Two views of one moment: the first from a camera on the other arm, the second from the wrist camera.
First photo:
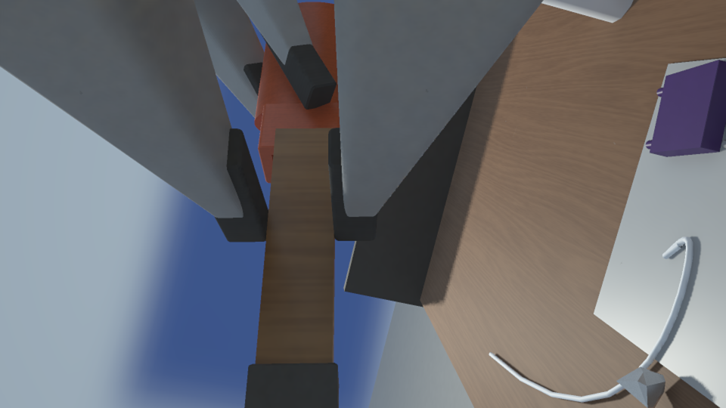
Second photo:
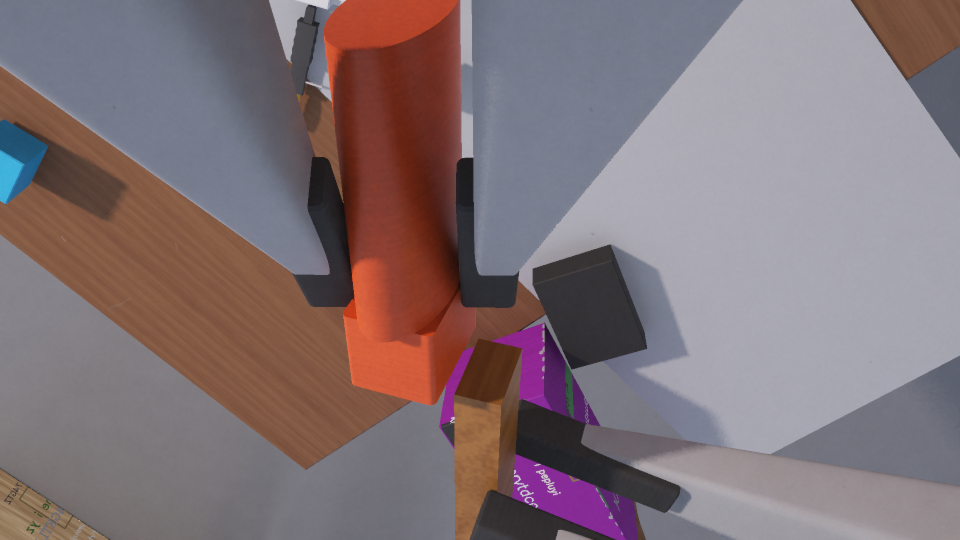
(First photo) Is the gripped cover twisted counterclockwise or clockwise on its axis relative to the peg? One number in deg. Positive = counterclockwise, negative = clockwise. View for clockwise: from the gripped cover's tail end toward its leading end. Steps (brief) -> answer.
Across its leading end, its midline runs from (261, 166) to (341, 164)
Matched to the peg, that would run from (261, 165) to (341, 165)
So it's rolled about 2° clockwise
Answer: -2

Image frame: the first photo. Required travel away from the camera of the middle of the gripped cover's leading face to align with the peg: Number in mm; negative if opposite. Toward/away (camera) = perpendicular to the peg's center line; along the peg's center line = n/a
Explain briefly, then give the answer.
The first photo: leading end at (301, 165), peg at (306, 139)
The second photo: leading end at (416, 354), peg at (489, 370)
Let g be the gap along the axis, d the offset away from the first photo's camera, and s the offset to the right in the first photo
s ≈ -0.9 mm
In the first photo it looks -7.0 mm out along the axis: 0.75 g - 0.66 d = -7.0
In the second photo it looks -13.1 mm across the axis (right is positive): -0.99 d + 0.16 s = -13.1
Solving: g = 2.2 mm, d = 13.1 mm
Answer: -13.1

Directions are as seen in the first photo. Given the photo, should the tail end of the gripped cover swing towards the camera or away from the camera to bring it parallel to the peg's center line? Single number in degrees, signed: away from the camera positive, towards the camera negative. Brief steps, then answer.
Leading end at (301, 165)
50 mm back along its center line: (310, 45)
If it were straight, that would be at (308, 43)
The difference has a component of 1.8 px away from the camera
At about 2.48 px/mm, that's 1.8 / 2.48 = 0.7 mm
Its tail end leans asin(0.7 / 50) = 1° that way, so its leading end points towards the camera
Answer: -1

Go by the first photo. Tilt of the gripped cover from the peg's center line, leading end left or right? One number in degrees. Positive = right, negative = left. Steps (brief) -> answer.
Leading end at (301, 165)
50 mm back along its center line: (310, 45)
If it were straight, that would be at (308, 43)
The difference has a component of 3.0 px right
At about 3.15 px/mm, that's 3.0 / 3.15 = 1.0 mm
Its tail end leans asin(1.0 / 50) = 1° that way, so its leading end points left
Answer: -1

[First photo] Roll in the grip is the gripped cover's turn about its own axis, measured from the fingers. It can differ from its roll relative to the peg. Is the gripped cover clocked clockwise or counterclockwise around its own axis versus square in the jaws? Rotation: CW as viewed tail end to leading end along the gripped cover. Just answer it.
clockwise

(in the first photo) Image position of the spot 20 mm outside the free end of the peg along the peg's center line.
(309, 84)

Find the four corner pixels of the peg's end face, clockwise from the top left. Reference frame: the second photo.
(478, 338), (522, 348), (501, 405), (454, 394)

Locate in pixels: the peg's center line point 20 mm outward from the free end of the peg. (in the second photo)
(492, 285)

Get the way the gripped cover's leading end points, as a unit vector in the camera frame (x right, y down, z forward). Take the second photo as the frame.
[0.00, 0.79, 0.62]

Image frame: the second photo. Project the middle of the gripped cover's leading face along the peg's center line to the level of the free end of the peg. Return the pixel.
(416, 363)

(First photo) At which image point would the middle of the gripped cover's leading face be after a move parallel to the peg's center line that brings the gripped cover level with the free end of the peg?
(301, 172)
